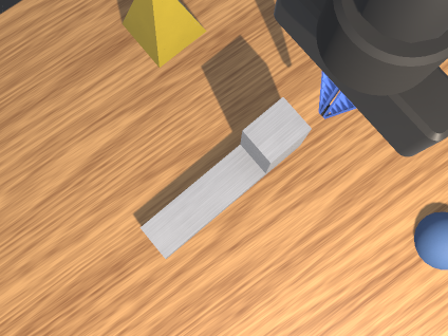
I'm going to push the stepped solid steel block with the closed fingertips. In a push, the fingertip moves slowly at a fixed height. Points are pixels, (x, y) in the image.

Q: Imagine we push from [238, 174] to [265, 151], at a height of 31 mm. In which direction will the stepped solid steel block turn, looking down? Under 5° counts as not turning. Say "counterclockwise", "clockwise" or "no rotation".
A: no rotation
